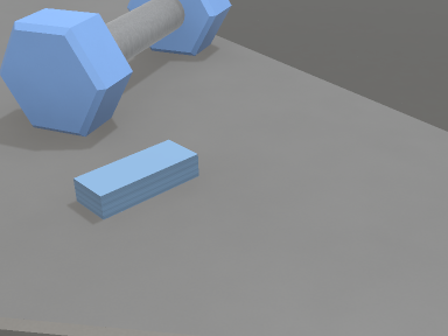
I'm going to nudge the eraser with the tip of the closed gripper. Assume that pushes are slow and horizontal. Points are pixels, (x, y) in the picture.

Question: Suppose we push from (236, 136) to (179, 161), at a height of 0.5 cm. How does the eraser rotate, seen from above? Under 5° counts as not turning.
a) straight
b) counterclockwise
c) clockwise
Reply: a
